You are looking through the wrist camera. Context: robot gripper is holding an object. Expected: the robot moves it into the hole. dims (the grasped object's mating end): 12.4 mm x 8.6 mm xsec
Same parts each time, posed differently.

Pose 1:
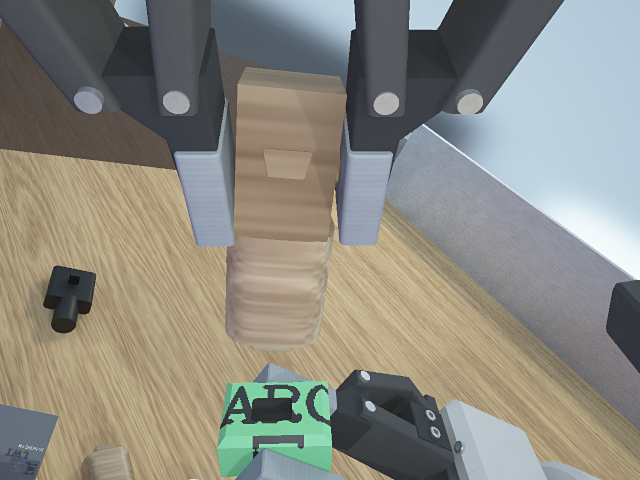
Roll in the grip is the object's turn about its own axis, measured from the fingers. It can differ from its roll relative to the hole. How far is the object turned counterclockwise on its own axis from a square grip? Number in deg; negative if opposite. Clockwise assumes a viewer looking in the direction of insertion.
0.1
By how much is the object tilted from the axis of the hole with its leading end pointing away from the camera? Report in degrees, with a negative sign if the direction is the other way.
-1.4
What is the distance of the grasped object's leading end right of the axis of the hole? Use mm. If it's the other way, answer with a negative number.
1.0
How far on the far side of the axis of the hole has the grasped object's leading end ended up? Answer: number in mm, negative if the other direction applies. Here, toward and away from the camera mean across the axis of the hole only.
6.4
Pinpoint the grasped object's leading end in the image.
(271, 341)
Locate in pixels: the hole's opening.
(271, 409)
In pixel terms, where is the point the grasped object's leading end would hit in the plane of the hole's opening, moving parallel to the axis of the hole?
(274, 392)
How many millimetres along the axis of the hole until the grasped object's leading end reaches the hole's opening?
22.1 mm

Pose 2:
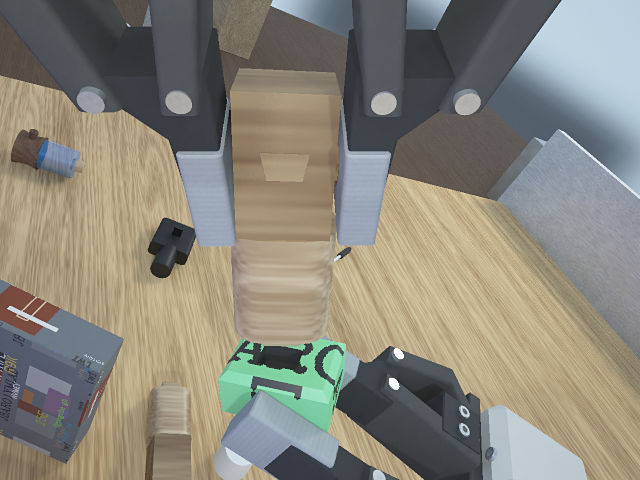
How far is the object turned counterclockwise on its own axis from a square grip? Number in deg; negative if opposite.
0.0
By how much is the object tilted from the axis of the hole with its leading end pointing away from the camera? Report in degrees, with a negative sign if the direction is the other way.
1.0
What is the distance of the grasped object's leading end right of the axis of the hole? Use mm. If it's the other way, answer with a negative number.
0.6
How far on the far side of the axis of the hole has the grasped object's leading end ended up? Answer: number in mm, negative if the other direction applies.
1.9
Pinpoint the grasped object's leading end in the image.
(281, 336)
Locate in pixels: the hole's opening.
(280, 356)
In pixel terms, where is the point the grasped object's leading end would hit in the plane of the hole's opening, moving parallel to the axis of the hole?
(282, 351)
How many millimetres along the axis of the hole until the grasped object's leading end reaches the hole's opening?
6.4 mm

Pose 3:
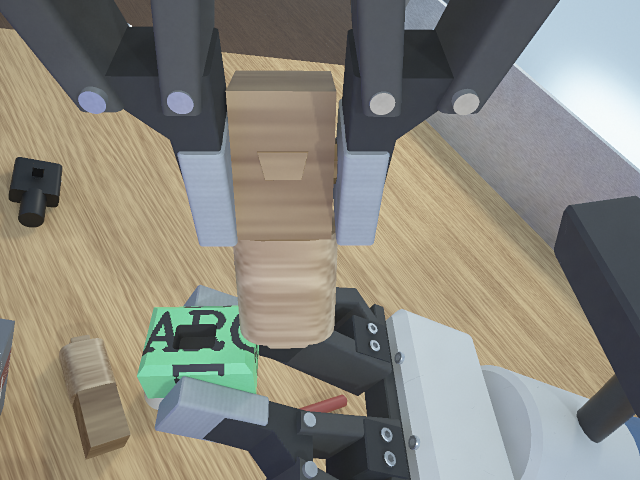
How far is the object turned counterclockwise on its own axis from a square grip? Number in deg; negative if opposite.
0.0
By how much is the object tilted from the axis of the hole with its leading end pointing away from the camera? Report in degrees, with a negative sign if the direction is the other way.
-14.2
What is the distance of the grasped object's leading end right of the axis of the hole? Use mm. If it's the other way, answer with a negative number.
27.3
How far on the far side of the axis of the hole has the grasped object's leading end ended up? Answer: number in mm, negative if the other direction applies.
-8.8
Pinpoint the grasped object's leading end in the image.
(287, 338)
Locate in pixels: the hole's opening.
(195, 336)
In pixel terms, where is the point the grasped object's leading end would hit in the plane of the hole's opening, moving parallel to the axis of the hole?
(287, 341)
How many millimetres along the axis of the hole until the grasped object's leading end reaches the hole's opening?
1.5 mm

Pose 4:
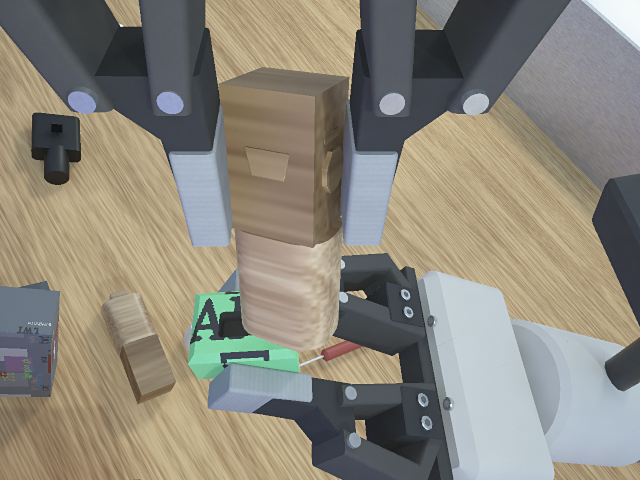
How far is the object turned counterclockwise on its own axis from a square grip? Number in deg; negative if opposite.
-26.2
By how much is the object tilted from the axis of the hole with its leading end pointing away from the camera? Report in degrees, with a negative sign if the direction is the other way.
-22.0
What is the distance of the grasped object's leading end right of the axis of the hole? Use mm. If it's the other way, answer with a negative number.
13.8
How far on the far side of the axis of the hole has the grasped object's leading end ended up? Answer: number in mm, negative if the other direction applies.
-12.8
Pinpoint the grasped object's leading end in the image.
(290, 338)
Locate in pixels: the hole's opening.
(238, 323)
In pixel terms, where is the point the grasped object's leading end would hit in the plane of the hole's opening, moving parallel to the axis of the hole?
(291, 344)
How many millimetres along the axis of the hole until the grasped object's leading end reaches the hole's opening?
4.3 mm

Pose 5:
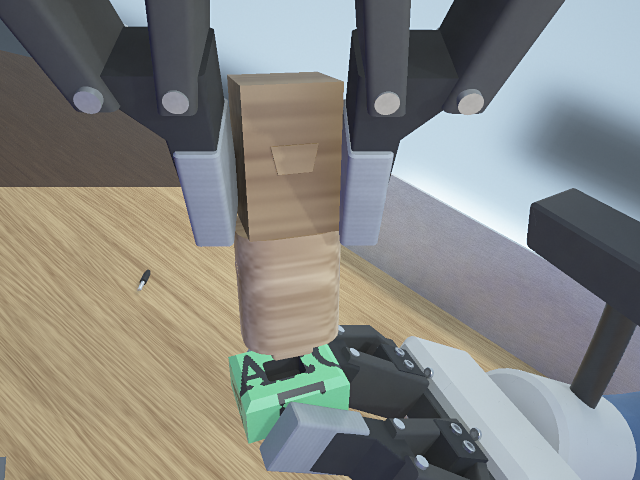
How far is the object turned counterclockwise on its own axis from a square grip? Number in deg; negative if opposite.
15.0
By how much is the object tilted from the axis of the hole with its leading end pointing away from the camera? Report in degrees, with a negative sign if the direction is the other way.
-5.8
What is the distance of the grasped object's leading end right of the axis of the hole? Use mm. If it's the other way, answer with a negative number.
2.0
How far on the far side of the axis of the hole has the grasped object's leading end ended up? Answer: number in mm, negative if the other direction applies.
-7.0
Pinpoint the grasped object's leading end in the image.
(290, 348)
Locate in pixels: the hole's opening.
(284, 367)
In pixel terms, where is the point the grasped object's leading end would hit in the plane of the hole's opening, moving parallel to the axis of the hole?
(290, 383)
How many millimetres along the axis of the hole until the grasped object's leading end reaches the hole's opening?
14.7 mm

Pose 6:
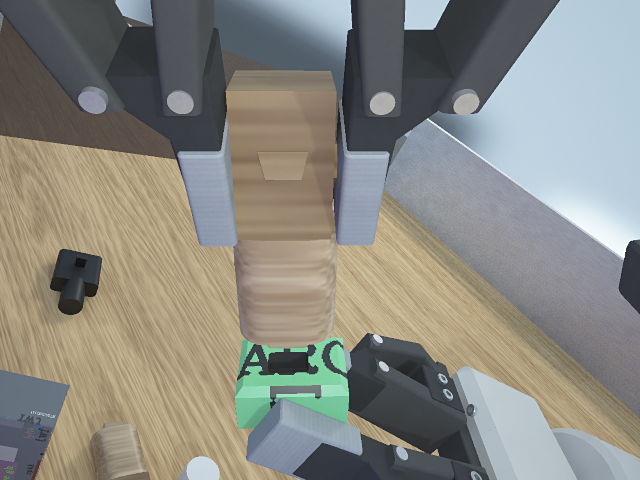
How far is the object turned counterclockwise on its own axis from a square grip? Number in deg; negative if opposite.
0.0
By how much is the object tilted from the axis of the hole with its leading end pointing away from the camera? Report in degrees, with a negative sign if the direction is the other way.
0.0
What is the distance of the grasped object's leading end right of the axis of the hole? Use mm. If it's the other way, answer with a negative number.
0.0
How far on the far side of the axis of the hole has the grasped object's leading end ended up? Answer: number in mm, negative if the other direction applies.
0.0
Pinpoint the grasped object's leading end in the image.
(287, 338)
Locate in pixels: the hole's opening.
(288, 362)
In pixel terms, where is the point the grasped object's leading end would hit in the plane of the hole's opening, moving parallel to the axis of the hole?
(288, 362)
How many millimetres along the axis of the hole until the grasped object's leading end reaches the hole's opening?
9.7 mm

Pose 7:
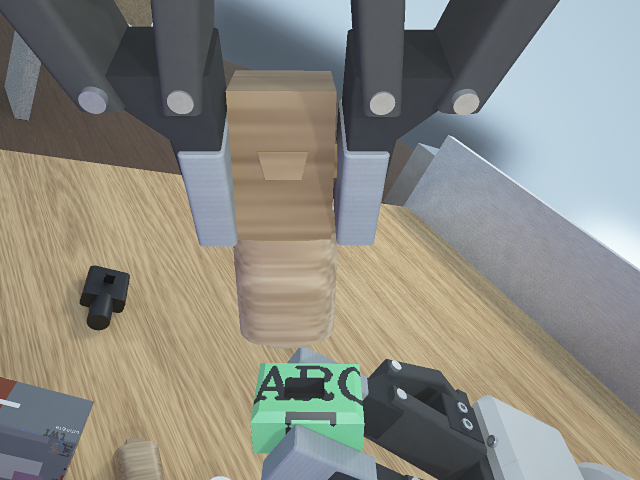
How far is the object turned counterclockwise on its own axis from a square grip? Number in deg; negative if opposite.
0.0
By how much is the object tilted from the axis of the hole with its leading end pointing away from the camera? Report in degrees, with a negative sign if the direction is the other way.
2.0
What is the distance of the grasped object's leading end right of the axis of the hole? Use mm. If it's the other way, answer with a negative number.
-4.7
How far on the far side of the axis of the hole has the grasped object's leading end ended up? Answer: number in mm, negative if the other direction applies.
3.2
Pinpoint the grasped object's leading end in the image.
(287, 338)
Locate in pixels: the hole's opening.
(304, 387)
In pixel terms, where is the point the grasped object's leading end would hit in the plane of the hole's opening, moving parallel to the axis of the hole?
(289, 380)
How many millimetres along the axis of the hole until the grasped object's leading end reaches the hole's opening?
17.3 mm

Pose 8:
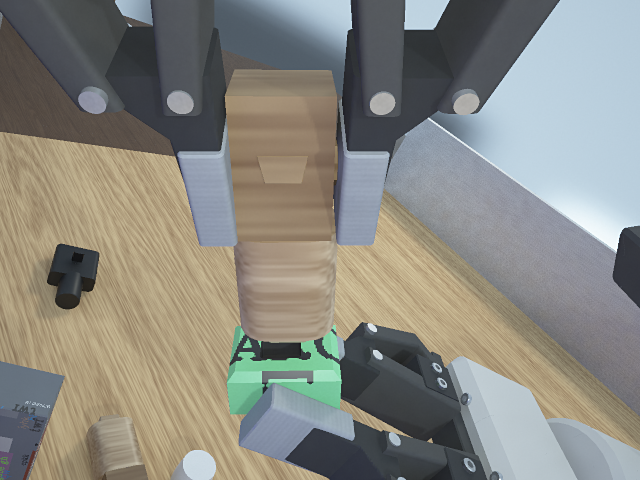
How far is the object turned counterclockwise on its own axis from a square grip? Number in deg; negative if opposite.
0.0
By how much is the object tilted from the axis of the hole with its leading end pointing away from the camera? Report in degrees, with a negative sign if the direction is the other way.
3.4
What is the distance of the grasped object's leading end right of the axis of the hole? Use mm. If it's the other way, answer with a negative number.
2.3
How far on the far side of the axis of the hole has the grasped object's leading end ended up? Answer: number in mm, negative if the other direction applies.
0.2
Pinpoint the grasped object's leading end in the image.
(287, 332)
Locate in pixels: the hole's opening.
(280, 348)
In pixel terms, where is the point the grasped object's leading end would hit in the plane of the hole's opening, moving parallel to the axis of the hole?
(288, 347)
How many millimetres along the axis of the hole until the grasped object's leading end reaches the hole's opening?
6.0 mm
